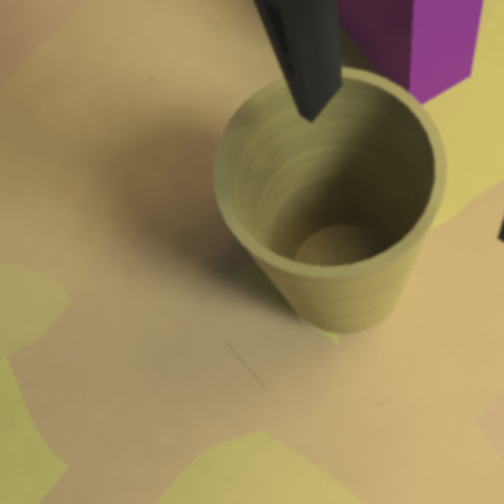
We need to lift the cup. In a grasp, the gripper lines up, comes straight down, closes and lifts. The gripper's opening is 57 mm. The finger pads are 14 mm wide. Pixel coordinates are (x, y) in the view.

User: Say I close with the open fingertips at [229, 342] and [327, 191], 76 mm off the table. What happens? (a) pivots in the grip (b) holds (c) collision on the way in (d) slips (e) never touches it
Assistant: b
